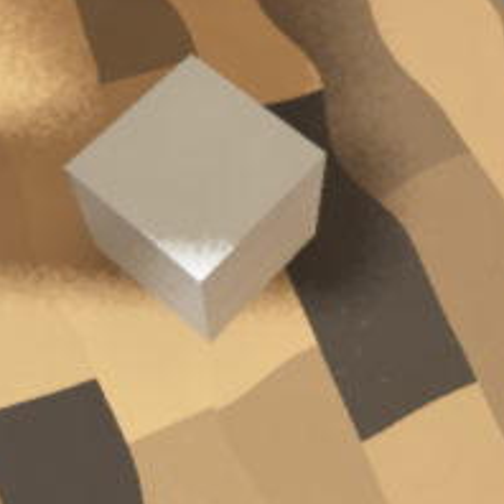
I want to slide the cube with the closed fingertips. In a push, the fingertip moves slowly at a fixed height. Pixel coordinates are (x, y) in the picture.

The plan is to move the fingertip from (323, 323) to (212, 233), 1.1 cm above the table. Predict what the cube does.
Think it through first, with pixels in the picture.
In the picture, it goes mostly left.
The center of mass is at (201, 203). Projected to the push's height, it's at (204, 226).
The push's line passes through the center of mass.
Pushing left, through the center of mass, slides it with almost no turn.
Answer: It slides along with almost no turn.
